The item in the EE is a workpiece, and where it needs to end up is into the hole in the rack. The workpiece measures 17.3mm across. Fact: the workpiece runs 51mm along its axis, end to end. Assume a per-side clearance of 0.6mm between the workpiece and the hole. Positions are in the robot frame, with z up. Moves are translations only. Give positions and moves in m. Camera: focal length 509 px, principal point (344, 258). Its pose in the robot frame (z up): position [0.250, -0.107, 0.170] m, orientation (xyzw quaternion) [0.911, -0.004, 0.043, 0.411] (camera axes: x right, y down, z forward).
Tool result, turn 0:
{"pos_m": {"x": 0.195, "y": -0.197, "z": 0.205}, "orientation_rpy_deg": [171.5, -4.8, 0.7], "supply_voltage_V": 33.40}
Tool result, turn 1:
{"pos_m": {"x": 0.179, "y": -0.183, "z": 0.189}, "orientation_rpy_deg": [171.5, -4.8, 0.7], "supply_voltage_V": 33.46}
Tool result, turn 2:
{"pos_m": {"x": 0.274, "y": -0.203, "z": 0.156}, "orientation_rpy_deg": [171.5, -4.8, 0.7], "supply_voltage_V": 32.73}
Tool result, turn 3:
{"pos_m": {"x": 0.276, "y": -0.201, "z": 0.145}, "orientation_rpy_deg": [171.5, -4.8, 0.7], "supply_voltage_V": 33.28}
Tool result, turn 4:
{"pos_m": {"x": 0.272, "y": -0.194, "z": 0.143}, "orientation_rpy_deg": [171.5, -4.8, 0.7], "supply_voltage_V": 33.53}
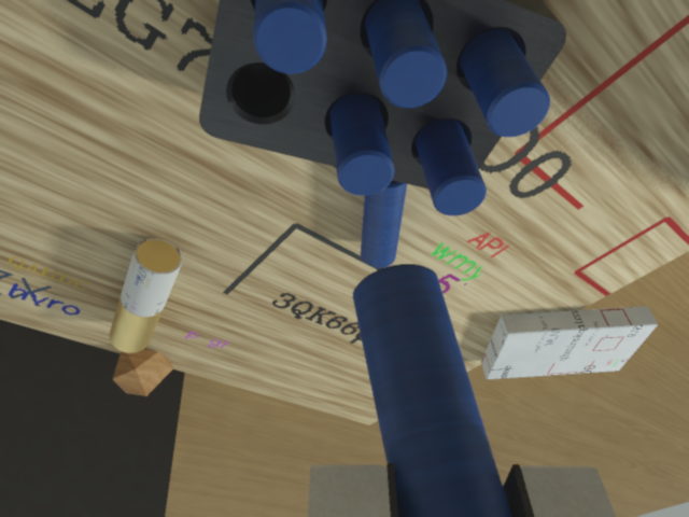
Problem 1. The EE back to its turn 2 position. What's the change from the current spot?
{"x": 0.002, "y": -0.009, "z": 0.013}

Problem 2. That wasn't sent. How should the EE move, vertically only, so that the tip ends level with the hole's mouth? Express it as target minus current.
{"x": 0.000, "y": 0.000, "z": -0.084}
